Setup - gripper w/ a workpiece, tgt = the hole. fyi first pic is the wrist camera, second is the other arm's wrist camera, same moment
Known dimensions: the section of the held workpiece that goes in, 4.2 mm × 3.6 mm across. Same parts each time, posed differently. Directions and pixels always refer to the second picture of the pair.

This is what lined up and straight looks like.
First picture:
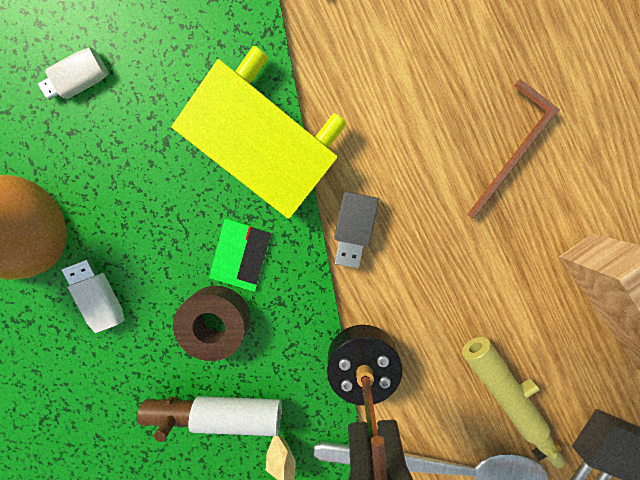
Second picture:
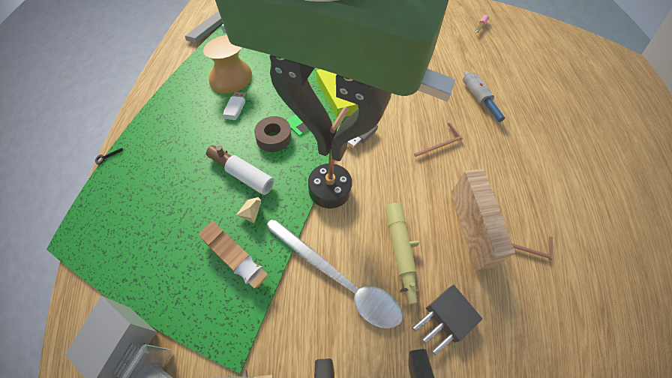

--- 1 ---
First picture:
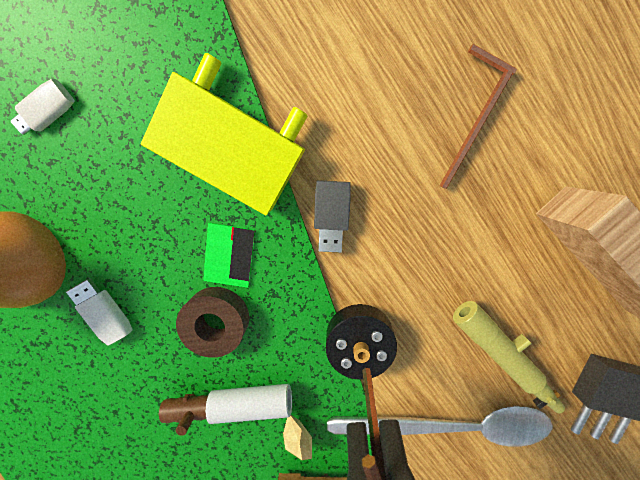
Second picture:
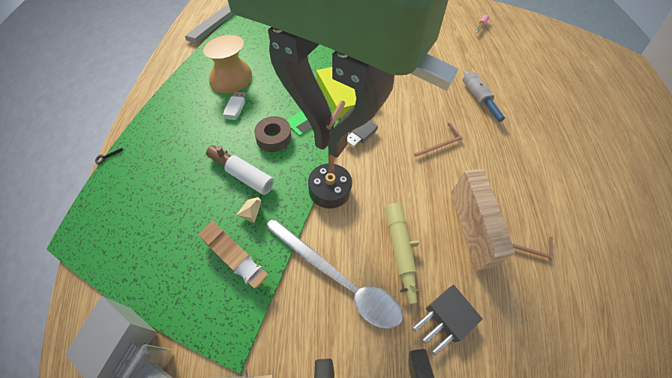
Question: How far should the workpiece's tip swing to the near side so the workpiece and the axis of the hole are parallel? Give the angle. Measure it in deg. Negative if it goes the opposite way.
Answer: +4.3

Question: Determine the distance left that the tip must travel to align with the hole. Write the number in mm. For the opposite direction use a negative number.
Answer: +0.6

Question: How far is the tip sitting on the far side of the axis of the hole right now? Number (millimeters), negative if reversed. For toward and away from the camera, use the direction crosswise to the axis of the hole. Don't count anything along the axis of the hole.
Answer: -1.5

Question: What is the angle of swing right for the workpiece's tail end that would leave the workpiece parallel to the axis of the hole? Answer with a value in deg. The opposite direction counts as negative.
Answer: +2.8
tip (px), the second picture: (331, 171)
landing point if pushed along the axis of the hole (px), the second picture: (331, 178)

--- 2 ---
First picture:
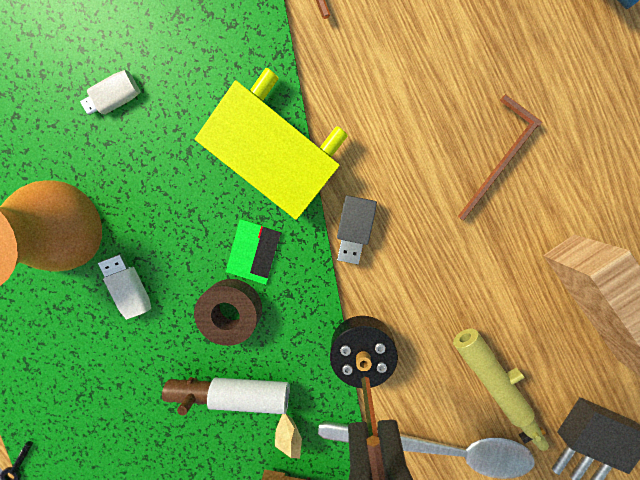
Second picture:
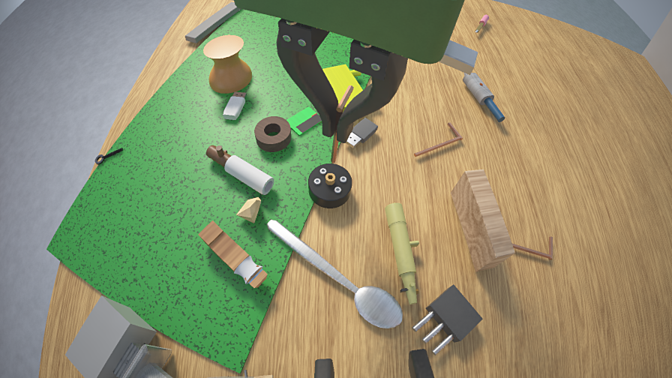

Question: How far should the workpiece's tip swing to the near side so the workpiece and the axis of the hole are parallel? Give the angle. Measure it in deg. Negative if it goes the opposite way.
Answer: +0.9

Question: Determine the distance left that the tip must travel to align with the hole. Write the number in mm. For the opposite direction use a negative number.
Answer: +1.3

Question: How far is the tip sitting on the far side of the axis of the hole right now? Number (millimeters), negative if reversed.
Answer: +3.0

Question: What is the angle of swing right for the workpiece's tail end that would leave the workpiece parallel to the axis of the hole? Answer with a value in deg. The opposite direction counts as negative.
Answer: -1.8
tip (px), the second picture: (333, 161)
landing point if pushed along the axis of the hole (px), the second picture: (332, 174)

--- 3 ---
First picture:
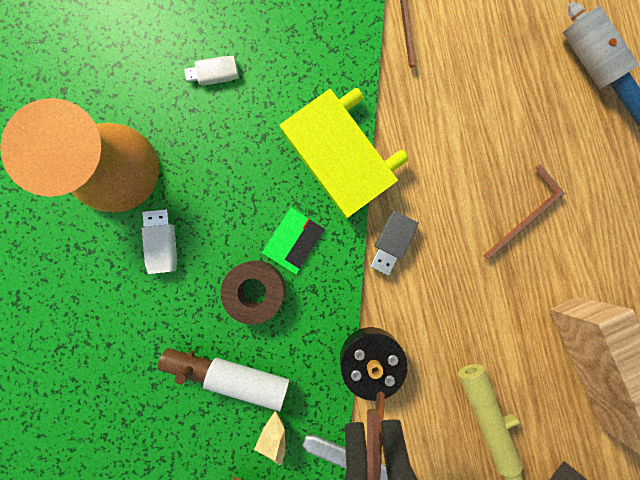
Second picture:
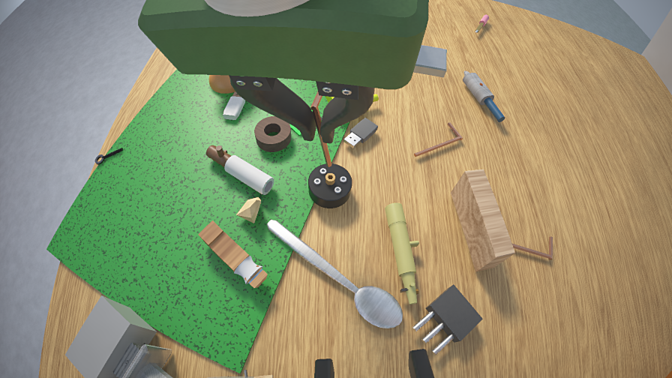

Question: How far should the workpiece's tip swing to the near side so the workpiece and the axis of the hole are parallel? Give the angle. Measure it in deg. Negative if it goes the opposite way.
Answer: -3.3

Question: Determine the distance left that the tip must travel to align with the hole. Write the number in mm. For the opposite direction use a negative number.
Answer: -1.5

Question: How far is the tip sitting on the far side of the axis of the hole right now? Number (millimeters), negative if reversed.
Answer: -2.9

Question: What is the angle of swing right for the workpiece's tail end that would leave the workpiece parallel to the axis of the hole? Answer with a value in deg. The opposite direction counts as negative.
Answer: +10.9
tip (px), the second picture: (329, 165)
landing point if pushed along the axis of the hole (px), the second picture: (328, 180)

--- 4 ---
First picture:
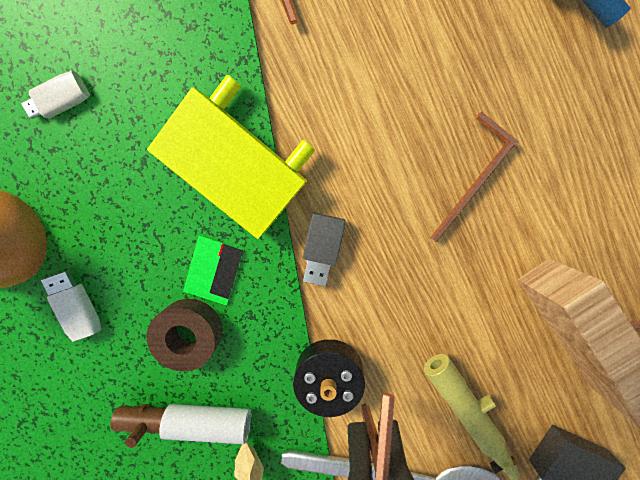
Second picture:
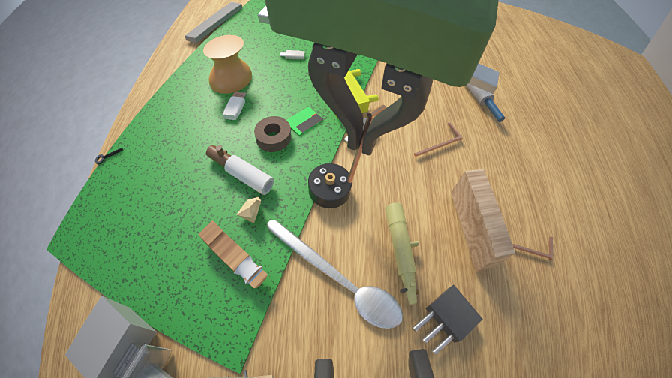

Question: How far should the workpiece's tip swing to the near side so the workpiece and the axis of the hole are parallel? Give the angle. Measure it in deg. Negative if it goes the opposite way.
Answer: -20.0

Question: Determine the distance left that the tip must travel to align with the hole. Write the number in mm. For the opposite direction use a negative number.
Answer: +15.7

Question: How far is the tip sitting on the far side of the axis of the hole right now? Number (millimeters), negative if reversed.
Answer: -7.5

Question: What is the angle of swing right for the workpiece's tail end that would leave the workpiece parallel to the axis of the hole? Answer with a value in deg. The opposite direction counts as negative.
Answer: -8.0
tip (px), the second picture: (349, 181)
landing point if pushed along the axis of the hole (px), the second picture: (348, 187)

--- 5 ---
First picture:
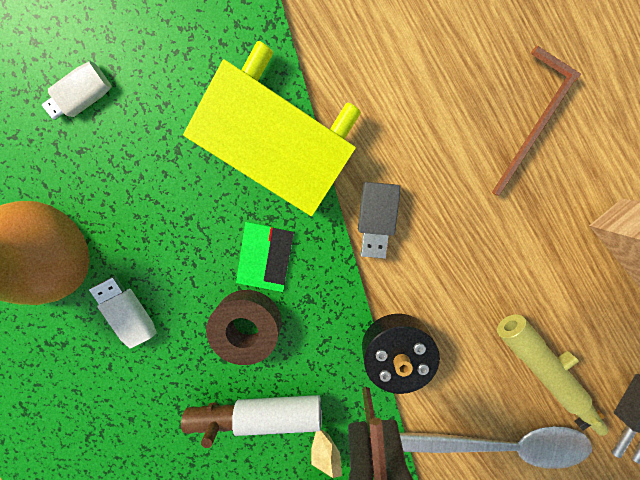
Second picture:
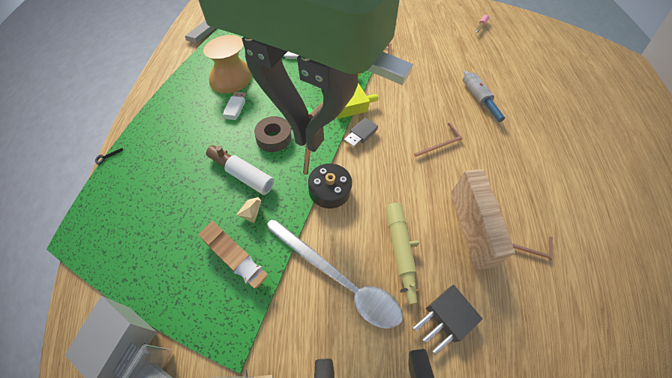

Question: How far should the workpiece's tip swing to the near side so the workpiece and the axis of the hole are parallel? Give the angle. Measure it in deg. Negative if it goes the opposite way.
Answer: -9.3

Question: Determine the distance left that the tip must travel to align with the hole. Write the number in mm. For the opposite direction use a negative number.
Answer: -20.5

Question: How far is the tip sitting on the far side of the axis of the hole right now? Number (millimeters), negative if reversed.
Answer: +2.4

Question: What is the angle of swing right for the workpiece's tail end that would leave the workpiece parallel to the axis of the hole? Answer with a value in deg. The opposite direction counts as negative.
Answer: -5.5
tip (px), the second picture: (305, 173)
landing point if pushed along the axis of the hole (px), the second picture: (305, 174)
